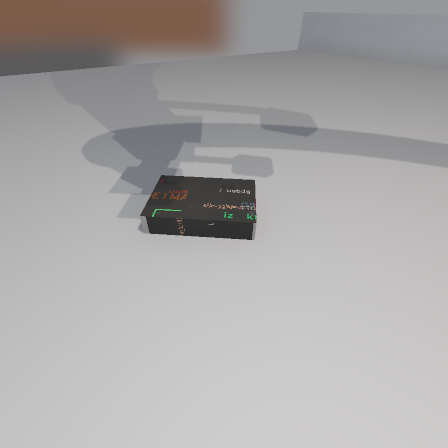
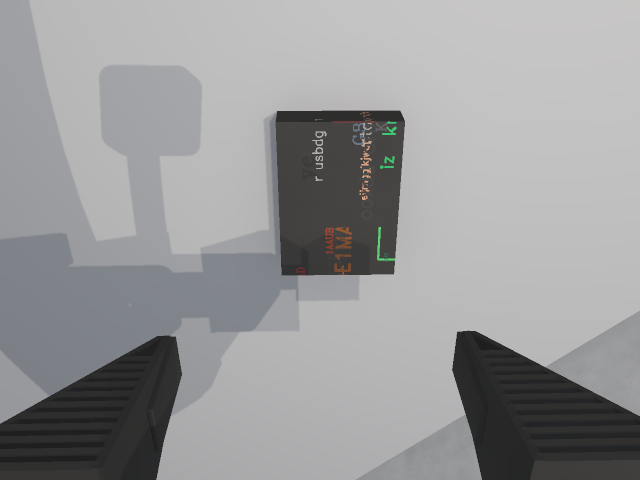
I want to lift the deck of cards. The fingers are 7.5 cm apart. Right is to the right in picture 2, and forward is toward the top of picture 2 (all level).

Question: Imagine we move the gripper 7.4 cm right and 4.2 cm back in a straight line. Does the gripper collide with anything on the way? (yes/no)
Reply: no
